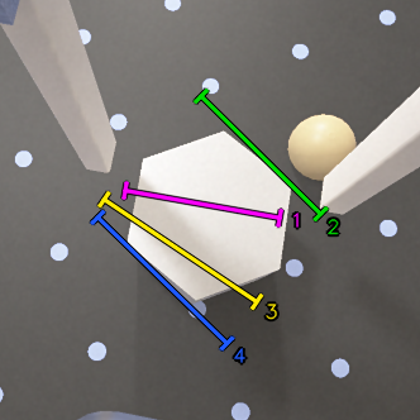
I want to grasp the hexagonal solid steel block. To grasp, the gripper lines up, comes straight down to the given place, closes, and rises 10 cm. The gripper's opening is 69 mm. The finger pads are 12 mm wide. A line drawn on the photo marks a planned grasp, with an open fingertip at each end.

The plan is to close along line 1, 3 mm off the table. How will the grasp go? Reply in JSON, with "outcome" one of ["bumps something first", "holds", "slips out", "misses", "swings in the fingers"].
{"outcome": "holds"}
